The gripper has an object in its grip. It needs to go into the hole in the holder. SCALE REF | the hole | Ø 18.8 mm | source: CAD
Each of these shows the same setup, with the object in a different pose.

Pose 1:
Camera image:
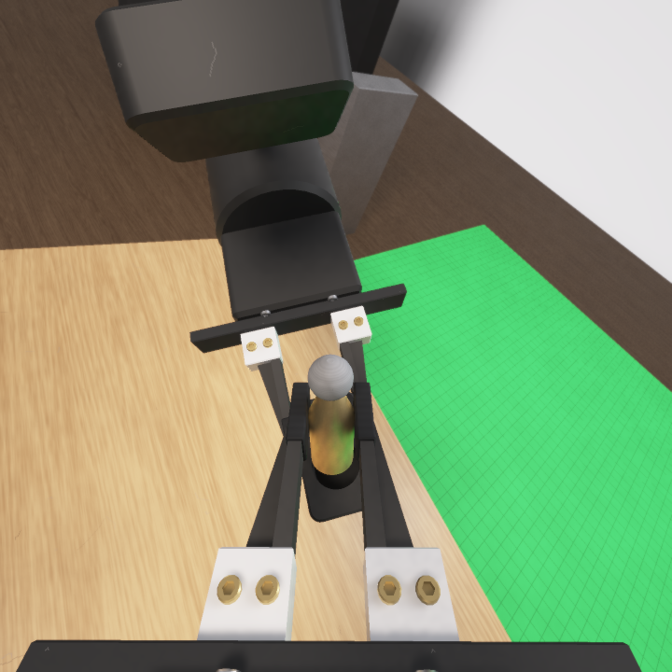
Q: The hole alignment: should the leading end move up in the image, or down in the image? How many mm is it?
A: 2 mm down
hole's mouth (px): (335, 462)
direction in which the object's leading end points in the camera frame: [0.01, 0.80, 0.60]

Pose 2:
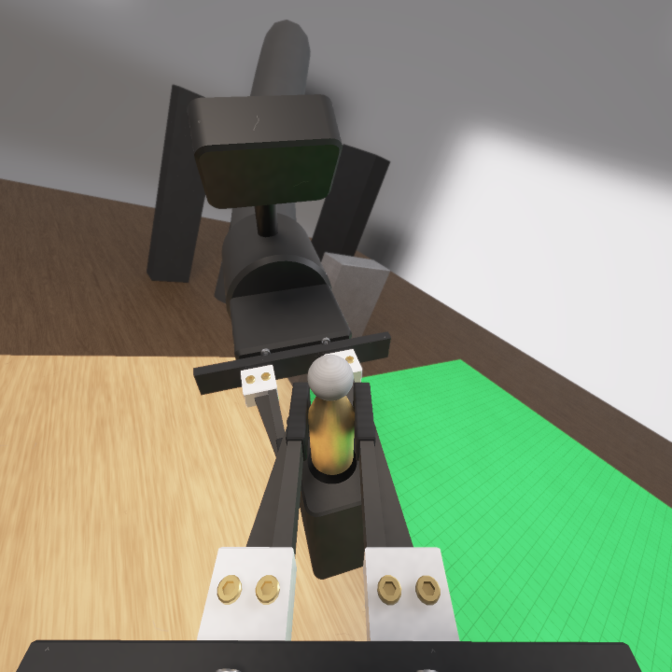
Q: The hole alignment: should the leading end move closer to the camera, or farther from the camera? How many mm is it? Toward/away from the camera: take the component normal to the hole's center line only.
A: 0 mm
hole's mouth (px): (332, 460)
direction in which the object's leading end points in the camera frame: [0.01, 0.80, 0.60]

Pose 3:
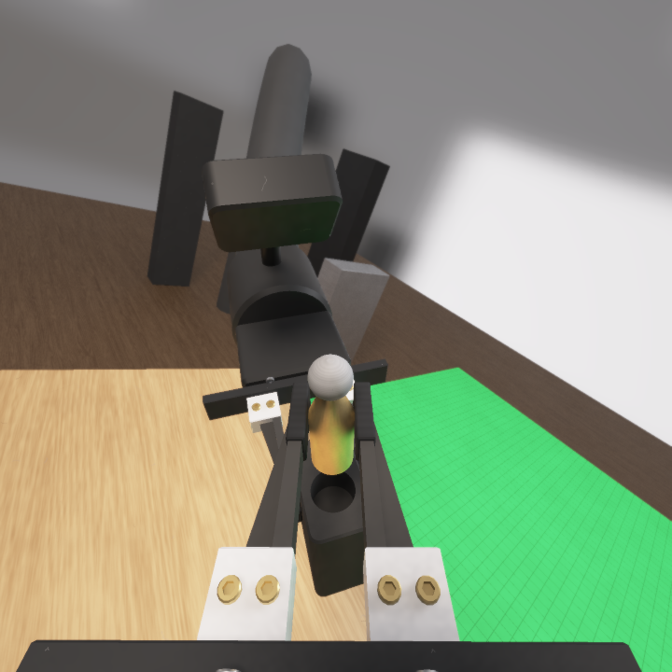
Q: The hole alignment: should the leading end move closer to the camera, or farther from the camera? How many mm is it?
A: 0 mm
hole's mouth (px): (333, 489)
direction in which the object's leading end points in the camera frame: [0.01, 0.80, 0.60]

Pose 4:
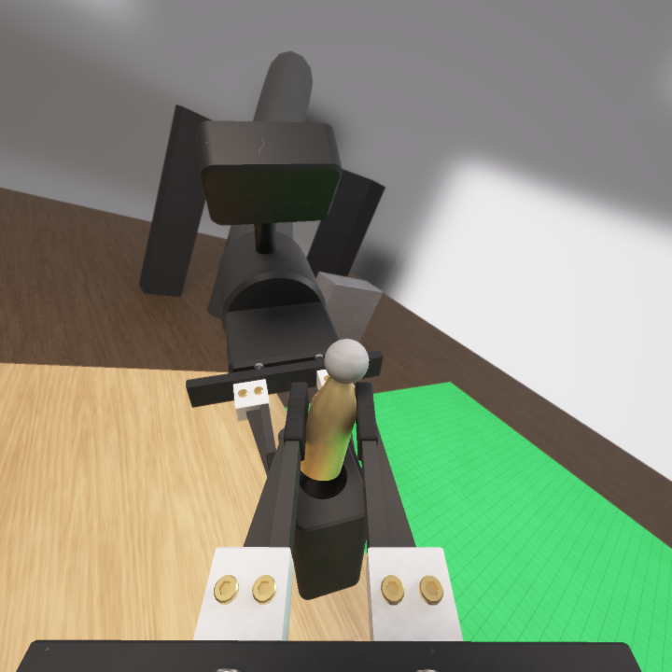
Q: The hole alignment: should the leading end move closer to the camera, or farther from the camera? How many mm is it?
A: 4 mm farther
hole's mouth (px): (322, 475)
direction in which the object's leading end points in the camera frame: [-0.22, 0.92, 0.33]

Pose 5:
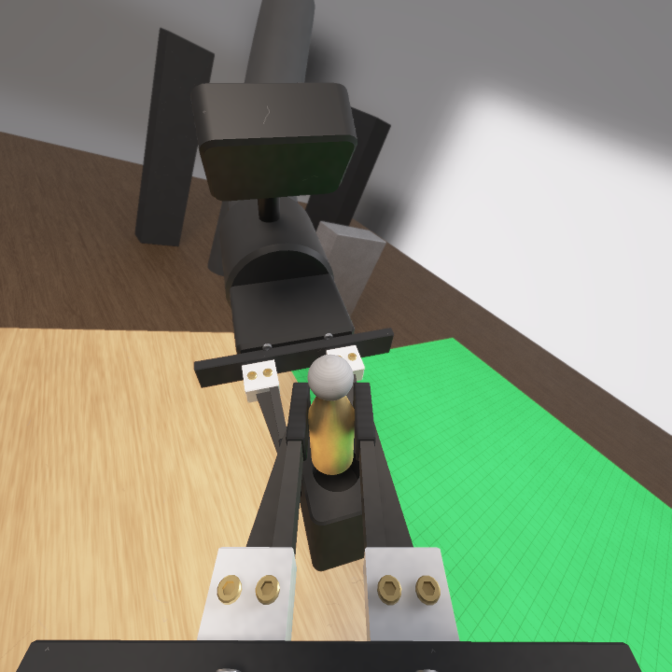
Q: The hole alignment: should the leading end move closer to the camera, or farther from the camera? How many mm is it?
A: 1 mm closer
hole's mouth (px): (336, 467)
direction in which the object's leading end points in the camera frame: [0.01, 0.80, 0.60]

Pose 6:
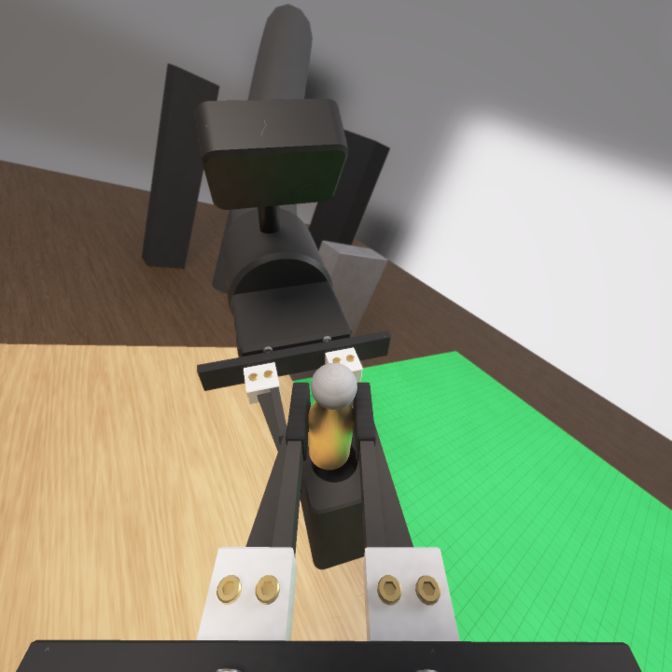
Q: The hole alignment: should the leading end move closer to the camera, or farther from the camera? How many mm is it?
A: 0 mm
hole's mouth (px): (334, 459)
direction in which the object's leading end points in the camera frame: [-0.04, 0.71, 0.70]

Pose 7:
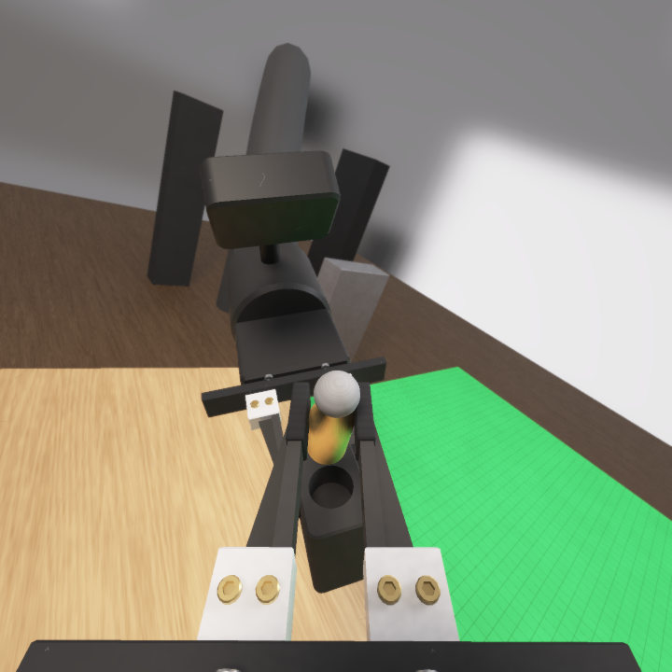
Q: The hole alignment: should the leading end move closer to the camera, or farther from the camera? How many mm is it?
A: 5 mm closer
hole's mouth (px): (331, 485)
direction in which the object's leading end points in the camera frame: [-0.09, 0.63, 0.77]

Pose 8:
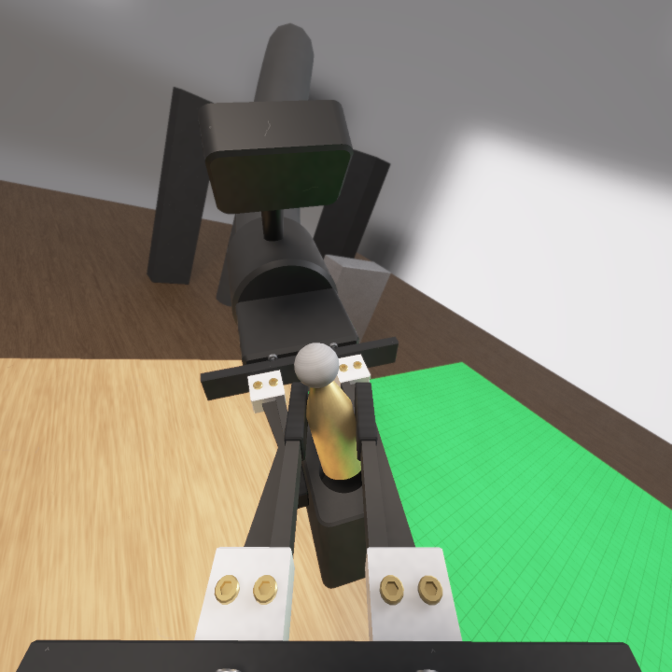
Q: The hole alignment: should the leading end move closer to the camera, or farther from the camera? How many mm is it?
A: 2 mm farther
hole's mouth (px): (343, 468)
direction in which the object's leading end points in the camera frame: [0.22, 0.89, 0.40]
